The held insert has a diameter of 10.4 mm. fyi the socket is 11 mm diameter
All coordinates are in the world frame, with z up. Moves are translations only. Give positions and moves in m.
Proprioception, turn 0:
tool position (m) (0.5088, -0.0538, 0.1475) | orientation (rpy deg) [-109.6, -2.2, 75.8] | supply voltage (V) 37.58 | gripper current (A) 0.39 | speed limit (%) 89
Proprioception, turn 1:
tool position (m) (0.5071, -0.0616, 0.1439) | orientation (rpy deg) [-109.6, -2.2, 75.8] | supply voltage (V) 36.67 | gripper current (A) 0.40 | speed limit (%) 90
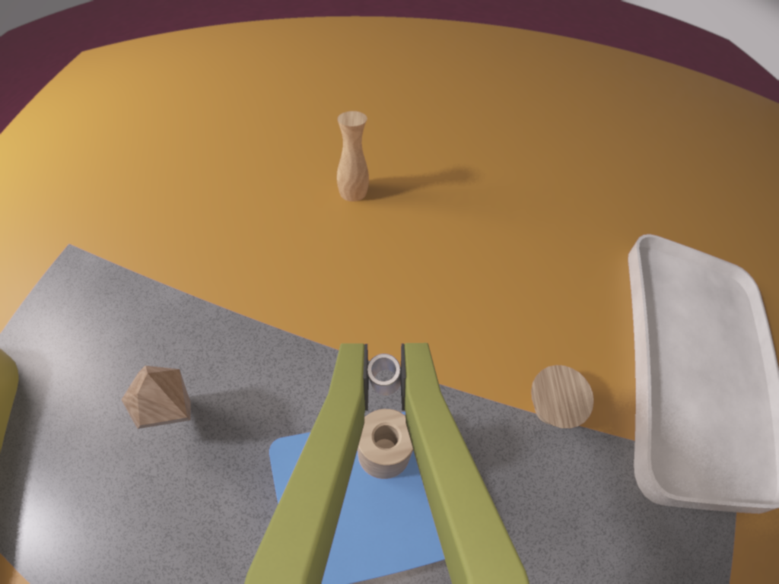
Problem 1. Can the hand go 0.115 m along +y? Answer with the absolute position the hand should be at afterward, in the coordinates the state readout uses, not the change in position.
(0.5071, 0.0534, 0.1439)

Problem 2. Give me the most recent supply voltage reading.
36.67 V

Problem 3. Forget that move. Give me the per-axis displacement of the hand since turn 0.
(-0.0017, -0.0078, -0.0036)
